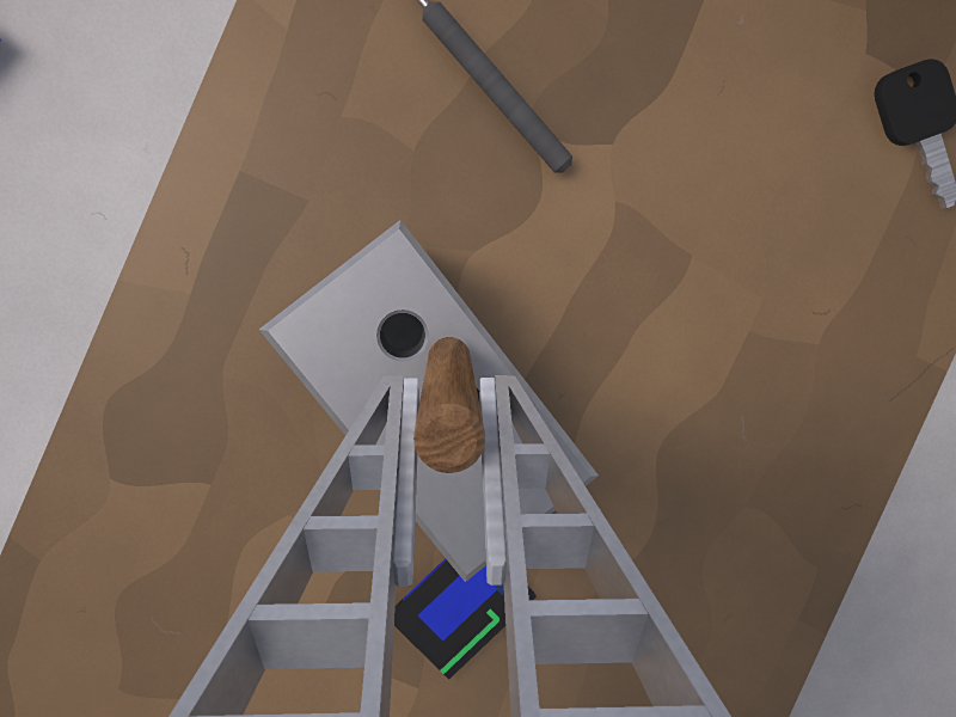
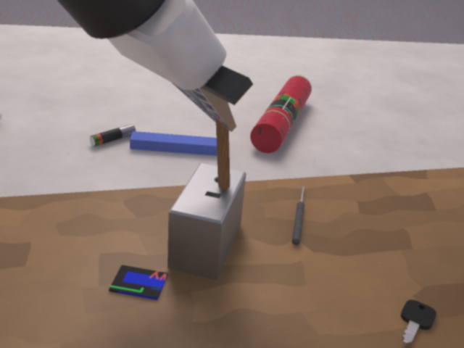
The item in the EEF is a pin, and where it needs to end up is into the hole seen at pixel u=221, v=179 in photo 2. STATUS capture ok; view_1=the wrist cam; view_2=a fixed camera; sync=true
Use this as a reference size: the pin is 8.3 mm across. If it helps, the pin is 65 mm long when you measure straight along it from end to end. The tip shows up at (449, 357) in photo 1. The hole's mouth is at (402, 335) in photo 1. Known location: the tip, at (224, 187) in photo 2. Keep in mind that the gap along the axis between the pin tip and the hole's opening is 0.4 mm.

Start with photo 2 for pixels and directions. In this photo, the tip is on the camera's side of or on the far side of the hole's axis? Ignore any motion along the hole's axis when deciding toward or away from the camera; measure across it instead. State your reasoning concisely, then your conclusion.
Tip at (224, 187), hole at (221, 179)
Gap along the axis ≈ 0.4 mm
Pushed straight in, it lands at (224, 187)
Its miss has a component of 7.6 px towards the camera
Scale that way ≈ 0.78 px/mm
Offset = 7.6 / 0.78 = 9.7 mm
=> camera's side
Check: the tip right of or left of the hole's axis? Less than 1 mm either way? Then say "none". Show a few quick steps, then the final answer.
Tip at (224, 187), hole at (221, 179)
Gap along the axis ≈ 0.4 mm
Pushed straight in, it lands at (224, 187)
Its miss has a component of 3.5 px right
Scale that way ≈ 1.46 px/mm
Offset = 3.5 / 1.46 = 2.4 mm
=> right
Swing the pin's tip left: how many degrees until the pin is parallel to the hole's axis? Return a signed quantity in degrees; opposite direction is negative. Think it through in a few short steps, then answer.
Tip at (224, 187)
30 mm back along its center line: (223, 148)
If it were straight, that would be at (227, 148)
The difference has a component of 4.3 px left
At about 1.54 px/mm, that's 4.3 / 1.54 = 2.8 mm
Its rear end leans asin(2.8 / 30) = 5° that way, so its tip points right
=> +5
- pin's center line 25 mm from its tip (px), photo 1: (449, 379)
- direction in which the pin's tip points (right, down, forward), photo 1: [-0.04, -0.15, 0.99]
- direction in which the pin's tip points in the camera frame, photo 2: [0.02, 0.85, 0.52]
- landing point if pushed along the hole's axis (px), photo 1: (449, 357)
